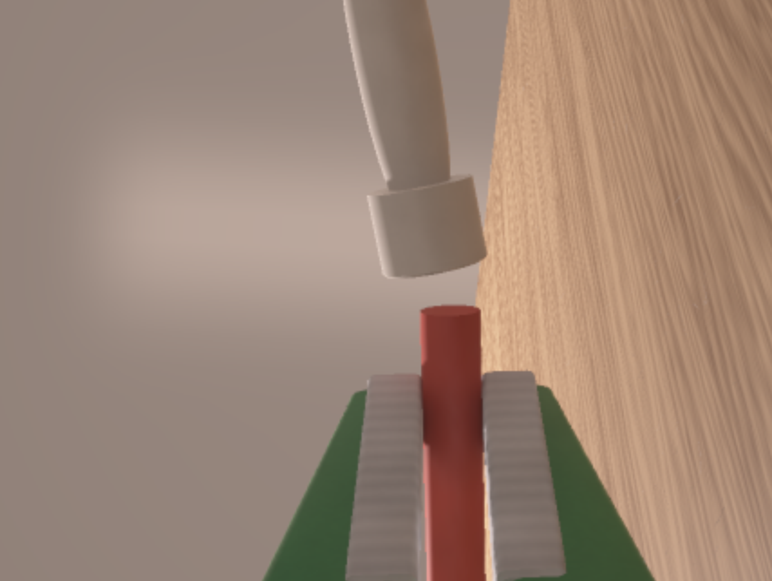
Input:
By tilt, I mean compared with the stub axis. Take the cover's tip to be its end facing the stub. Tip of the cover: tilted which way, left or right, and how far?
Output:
9° to the right

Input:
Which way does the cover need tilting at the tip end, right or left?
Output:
Left

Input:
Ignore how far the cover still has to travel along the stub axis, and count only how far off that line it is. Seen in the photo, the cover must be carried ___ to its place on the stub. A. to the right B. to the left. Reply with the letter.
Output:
A
